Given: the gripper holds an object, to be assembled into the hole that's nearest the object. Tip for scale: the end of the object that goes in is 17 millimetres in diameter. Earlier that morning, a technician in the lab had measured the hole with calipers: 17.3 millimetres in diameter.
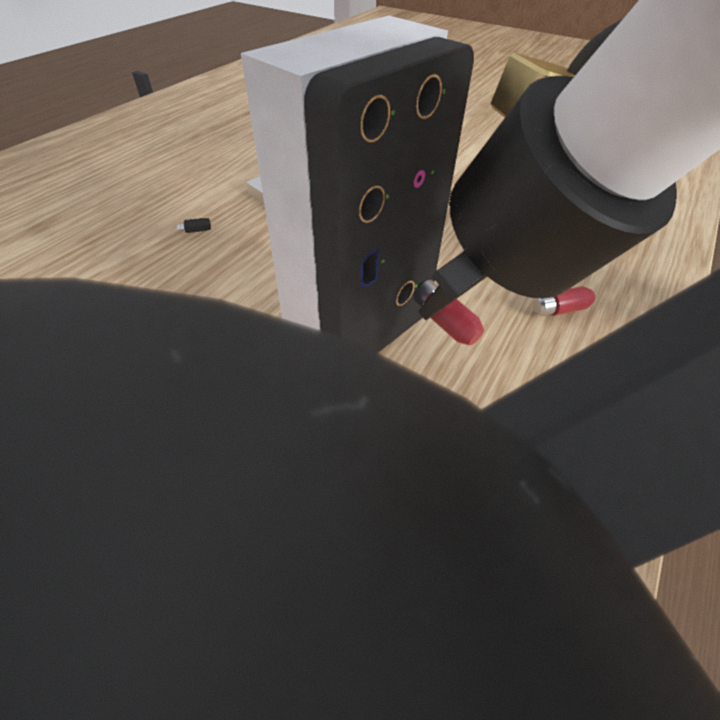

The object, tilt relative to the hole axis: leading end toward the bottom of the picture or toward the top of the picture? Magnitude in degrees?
Up, 9 deg
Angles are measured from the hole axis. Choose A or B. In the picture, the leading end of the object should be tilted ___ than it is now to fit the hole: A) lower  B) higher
A
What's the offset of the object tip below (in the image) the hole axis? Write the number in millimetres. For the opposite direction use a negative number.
-8.0
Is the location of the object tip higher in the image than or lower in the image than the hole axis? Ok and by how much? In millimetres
Higher, 8.0 mm
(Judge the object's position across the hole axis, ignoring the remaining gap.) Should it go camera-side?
No.
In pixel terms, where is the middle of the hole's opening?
[405, 293]
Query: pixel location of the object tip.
[420, 288]
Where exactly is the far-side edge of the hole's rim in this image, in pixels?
[410, 296]
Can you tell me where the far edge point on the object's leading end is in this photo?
[423, 290]
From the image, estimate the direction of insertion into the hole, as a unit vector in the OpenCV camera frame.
[-0.72, -0.53, 0.45]
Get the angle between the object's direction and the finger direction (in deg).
70 deg
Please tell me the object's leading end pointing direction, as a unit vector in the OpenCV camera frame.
[-0.63, -0.66, 0.40]
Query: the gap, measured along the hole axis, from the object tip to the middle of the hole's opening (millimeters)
12.5 mm
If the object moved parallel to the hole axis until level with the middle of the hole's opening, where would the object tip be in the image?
[405, 279]
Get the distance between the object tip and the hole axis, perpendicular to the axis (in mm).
13.1 mm
